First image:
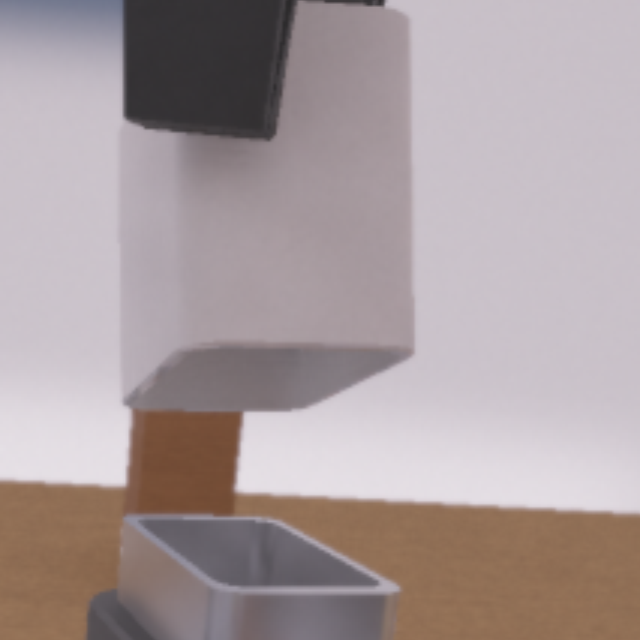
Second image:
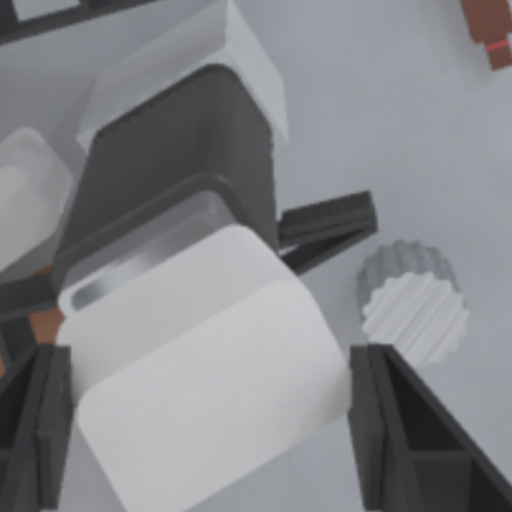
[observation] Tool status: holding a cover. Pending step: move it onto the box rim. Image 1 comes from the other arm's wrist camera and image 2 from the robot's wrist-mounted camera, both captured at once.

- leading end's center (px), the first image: [252, 383]
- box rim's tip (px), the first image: [249, 549]
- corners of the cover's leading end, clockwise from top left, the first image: [114, 410], [186, 343], [431, 349], [300, 413]
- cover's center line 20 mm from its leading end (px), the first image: [250, 174]
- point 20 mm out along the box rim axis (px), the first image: [272, 336]
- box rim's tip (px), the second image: [160, 294]
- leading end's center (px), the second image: [179, 329]
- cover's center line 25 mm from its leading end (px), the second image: [214, 392]
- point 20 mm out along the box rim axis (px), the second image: [151, 357]
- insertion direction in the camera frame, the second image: [0.05, -0.26, 0.96]
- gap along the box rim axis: 15 mm
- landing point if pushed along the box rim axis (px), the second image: [183, 283]
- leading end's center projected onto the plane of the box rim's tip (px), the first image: [236, 539]
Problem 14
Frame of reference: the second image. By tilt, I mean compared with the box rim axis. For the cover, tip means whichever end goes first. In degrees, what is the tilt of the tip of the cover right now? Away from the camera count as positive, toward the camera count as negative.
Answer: +11°
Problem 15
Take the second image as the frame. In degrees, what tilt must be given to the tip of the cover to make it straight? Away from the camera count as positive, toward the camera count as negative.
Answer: -11°
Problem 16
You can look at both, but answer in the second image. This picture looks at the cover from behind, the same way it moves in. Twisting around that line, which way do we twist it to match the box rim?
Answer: Counterclockwise.
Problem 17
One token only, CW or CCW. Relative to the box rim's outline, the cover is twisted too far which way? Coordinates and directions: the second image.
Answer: CW
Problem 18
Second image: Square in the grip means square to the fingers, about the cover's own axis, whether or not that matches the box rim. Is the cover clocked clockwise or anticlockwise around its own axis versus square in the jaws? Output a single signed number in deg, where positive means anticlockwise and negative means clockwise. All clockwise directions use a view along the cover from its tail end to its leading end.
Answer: 27
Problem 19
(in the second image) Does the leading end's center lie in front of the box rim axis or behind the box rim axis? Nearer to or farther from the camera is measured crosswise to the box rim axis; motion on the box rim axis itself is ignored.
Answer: in front
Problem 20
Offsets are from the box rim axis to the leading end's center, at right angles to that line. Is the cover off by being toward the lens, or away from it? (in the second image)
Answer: Toward the lens, 3 mm.
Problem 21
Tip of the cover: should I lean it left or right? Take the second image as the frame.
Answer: Right.
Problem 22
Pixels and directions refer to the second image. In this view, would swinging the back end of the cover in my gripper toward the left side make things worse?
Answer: No
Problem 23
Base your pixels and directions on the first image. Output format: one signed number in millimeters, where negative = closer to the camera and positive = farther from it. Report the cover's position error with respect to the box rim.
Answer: 4
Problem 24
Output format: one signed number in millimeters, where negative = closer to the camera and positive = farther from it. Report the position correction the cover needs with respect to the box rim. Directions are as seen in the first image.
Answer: -4
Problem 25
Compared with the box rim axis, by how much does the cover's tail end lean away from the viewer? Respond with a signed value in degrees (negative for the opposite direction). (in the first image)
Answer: 15
